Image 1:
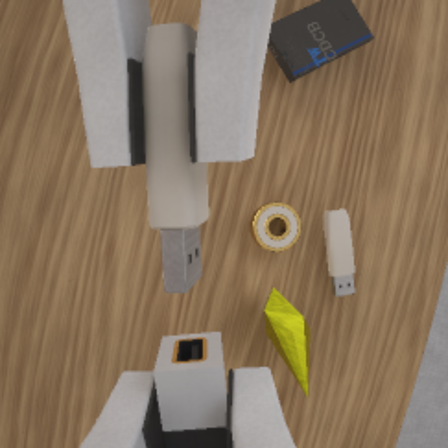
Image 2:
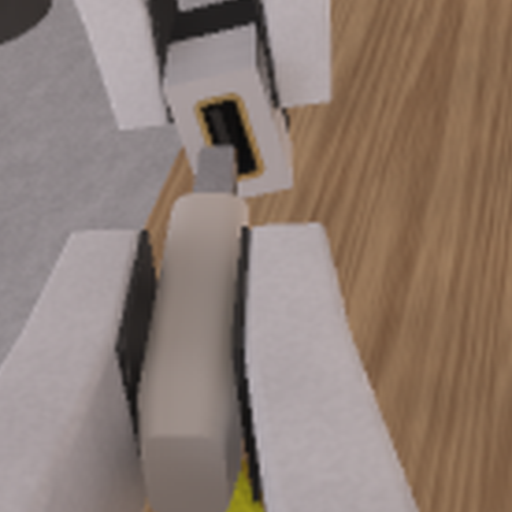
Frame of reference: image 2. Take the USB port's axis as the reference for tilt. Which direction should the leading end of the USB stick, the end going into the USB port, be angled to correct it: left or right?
left
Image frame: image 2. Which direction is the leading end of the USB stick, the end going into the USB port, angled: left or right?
right
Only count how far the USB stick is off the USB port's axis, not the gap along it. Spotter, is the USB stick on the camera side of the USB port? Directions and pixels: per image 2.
Yes
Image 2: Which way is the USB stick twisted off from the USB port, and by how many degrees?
Clockwise, 13°
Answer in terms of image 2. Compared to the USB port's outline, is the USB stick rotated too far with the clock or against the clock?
with
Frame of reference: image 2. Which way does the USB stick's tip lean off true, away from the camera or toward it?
Away
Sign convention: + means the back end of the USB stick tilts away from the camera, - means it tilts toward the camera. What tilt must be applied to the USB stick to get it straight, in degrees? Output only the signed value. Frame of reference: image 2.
+2
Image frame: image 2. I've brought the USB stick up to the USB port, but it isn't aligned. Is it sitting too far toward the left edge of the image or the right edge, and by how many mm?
The left edge, 1.1 mm
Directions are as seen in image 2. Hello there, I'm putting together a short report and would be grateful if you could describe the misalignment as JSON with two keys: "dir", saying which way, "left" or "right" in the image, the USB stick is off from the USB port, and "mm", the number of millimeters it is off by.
{"dir": "left", "mm": 1.1}
